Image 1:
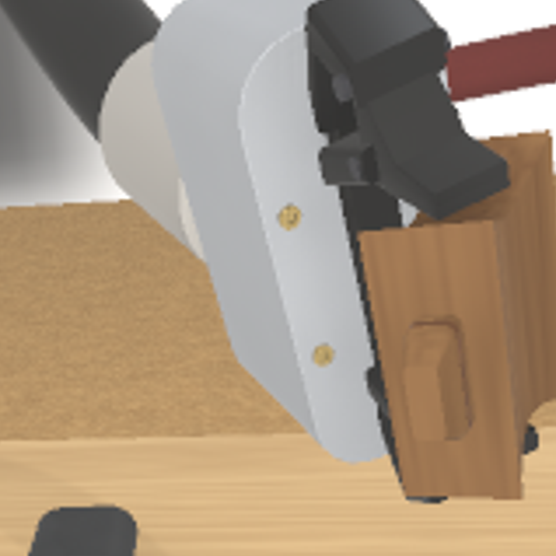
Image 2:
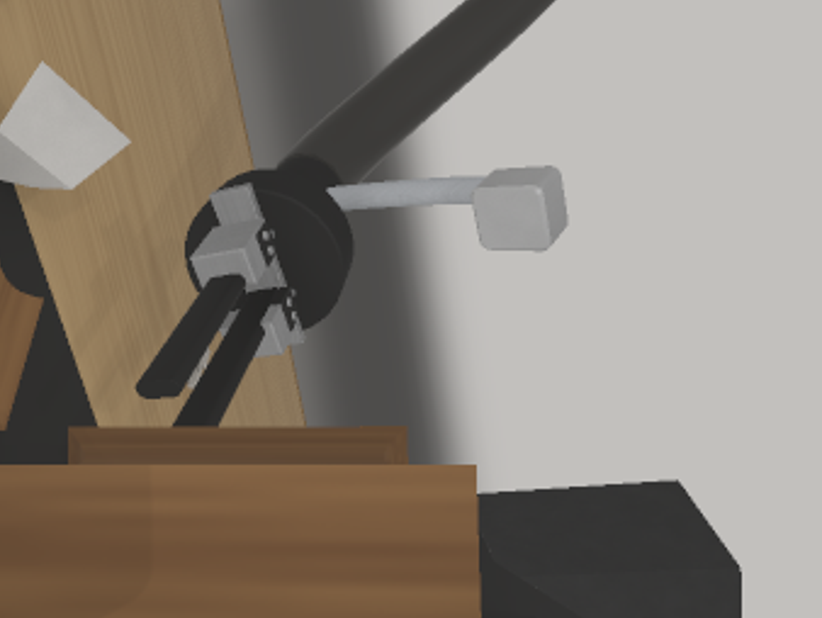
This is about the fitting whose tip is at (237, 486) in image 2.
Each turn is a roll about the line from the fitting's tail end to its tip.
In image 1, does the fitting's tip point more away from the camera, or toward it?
Toward
